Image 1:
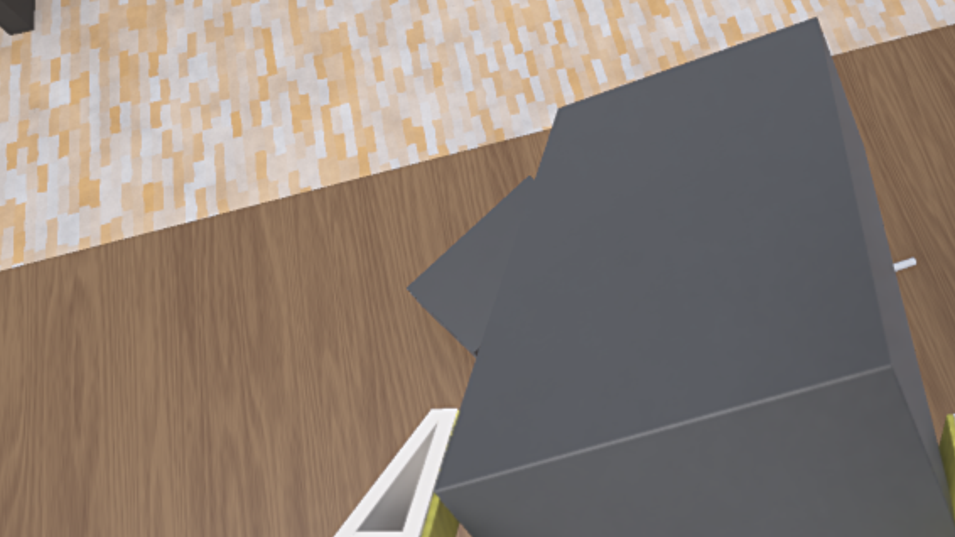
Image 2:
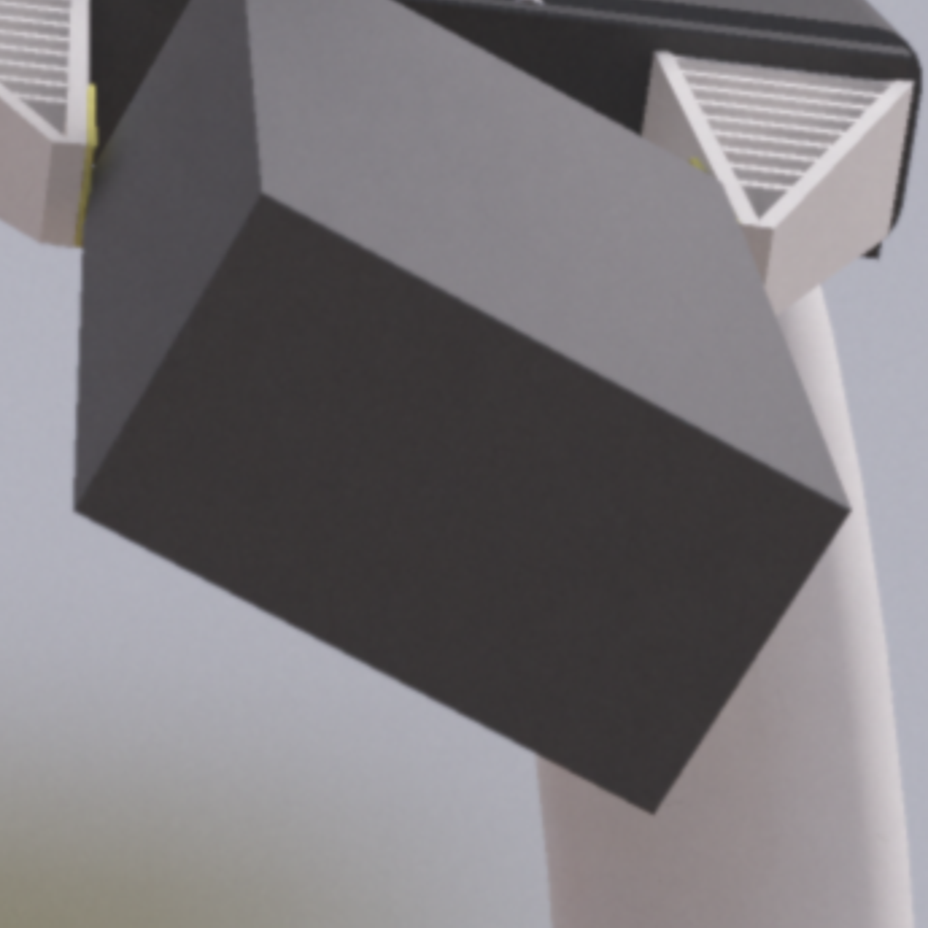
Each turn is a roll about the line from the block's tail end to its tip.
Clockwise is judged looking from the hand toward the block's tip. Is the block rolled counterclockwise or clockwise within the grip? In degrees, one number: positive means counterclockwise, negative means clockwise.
22

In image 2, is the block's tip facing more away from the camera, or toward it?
toward

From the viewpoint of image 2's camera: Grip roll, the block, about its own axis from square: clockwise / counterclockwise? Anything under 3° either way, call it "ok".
clockwise
